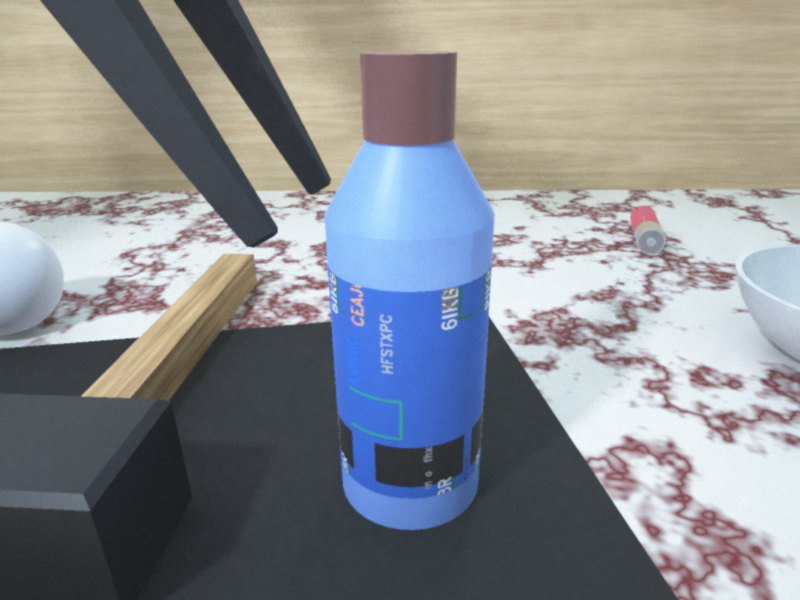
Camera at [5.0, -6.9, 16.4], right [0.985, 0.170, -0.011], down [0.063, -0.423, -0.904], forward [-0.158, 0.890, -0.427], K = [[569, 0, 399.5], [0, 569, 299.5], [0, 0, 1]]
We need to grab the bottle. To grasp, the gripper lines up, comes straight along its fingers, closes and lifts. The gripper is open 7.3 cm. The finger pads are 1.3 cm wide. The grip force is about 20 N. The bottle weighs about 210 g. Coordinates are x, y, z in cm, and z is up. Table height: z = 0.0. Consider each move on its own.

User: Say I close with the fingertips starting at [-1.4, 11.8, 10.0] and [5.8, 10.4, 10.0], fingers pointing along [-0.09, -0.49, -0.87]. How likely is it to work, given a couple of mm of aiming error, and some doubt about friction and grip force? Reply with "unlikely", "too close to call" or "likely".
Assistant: likely

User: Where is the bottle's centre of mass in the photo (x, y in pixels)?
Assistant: [409, 333]

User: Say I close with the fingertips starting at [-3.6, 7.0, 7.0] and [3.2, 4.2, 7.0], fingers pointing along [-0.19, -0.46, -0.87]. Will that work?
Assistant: Yes.

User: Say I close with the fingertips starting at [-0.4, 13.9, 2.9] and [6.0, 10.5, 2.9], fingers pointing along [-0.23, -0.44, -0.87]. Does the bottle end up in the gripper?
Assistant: Yes.

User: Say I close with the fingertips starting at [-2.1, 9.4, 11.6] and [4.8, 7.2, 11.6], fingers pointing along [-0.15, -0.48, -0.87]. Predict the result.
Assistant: It's held firmly, and lifts cleanly.

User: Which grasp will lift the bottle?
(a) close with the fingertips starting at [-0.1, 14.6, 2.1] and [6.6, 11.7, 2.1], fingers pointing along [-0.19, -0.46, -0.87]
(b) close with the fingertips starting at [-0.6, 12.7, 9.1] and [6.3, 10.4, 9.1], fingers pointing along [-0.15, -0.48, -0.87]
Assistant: (b)

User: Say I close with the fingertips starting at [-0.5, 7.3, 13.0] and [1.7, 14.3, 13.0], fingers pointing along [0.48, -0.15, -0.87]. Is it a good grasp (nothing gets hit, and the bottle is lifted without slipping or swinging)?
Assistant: No

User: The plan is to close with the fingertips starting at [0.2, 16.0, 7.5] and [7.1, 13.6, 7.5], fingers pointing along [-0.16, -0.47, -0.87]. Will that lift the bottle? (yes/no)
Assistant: no

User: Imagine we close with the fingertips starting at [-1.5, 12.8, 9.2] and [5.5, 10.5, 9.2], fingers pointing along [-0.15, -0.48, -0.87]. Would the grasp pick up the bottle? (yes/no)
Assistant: yes
